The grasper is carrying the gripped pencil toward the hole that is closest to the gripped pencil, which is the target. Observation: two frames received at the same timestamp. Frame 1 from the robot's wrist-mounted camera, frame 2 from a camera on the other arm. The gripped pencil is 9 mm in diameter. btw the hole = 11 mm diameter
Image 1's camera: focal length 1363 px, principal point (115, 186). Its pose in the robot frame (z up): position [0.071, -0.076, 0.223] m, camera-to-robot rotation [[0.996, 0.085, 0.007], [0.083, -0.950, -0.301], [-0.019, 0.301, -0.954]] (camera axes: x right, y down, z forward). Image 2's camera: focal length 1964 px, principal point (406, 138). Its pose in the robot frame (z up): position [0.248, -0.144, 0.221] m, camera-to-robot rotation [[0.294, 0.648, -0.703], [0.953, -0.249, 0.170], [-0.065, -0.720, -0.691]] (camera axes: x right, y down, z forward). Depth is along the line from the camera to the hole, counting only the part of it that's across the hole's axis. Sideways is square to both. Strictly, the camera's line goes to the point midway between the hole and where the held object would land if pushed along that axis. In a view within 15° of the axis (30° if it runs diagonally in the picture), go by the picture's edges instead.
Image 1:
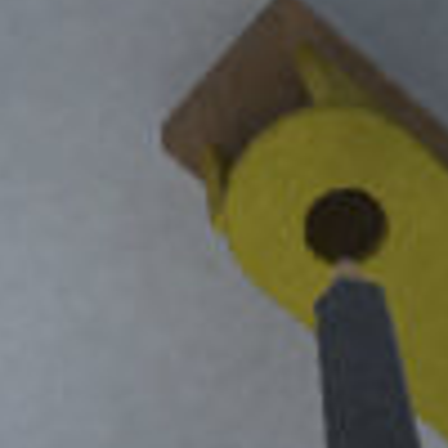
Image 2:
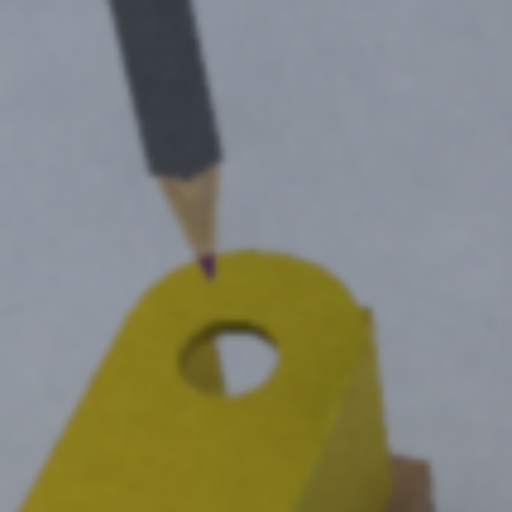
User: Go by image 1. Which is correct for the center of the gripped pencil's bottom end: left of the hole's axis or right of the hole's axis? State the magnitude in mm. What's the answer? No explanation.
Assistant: 1.5 mm left
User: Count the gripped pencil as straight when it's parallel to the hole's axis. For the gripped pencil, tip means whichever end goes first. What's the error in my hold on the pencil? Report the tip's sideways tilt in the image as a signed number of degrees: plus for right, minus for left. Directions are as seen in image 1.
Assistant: 5°
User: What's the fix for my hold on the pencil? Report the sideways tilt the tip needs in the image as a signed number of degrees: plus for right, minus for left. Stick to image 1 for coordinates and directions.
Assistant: -5°
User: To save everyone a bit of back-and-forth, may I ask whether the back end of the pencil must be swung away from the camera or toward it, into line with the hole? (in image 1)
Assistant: Away
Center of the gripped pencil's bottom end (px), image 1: (345, 258)
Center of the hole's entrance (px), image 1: (345, 228)
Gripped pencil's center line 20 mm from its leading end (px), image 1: (355, 321)
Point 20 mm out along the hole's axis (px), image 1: (369, 284)
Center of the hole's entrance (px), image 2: (228, 355)
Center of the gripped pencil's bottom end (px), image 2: (210, 276)
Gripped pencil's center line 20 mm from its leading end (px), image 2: (179, 133)
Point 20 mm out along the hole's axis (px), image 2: (203, 232)
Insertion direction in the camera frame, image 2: [0.07, 0.72, 0.69]
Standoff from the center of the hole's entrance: 11.4 mm
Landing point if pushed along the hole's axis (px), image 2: (224, 345)
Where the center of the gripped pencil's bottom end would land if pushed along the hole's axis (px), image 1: (333, 228)
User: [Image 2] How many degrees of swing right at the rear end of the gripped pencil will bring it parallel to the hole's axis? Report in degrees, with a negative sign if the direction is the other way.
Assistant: +1
